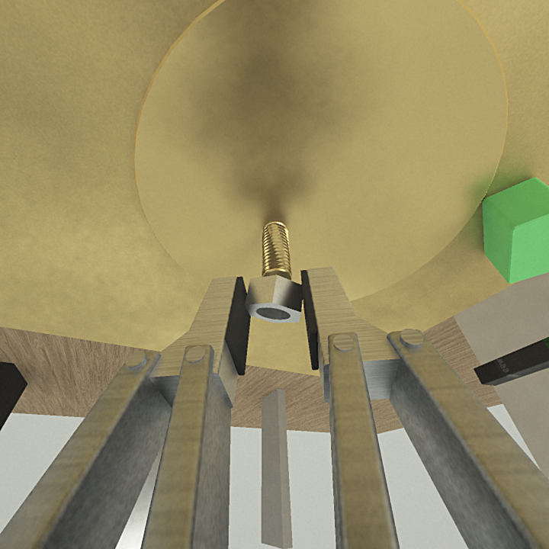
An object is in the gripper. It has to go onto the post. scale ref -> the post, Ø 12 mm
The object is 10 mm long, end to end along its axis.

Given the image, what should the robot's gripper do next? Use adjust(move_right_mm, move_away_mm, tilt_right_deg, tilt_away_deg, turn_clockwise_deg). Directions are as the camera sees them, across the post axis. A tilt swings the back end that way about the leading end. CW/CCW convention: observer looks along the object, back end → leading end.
adjust(0.1, 0.0, 10, -13, 0)
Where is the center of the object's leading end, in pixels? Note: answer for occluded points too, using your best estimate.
[277, 288]
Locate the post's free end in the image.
[277, 279]
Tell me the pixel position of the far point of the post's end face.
[277, 288]
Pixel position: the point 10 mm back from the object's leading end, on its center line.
[273, 313]
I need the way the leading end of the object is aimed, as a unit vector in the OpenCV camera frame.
[0.15, -0.88, 0.45]
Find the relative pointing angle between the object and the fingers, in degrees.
27.6 degrees
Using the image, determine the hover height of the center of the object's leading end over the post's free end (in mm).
4.0 mm
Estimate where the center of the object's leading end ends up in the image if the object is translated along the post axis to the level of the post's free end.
[276, 279]
